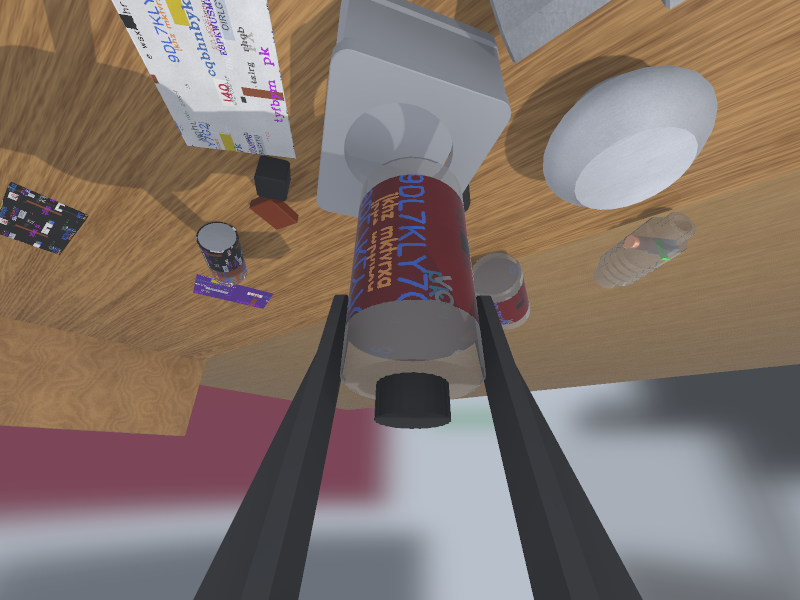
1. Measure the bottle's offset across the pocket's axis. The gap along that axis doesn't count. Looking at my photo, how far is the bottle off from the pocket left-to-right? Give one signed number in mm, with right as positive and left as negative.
+6.5 mm
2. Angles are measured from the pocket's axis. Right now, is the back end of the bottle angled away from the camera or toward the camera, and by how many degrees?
Toward the camera, 6 degrees
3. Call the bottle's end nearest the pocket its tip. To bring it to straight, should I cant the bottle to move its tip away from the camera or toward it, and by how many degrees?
Tip toward the camera, 6°
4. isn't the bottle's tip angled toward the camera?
no
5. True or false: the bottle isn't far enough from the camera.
False
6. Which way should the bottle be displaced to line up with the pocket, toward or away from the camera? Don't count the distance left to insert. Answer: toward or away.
toward
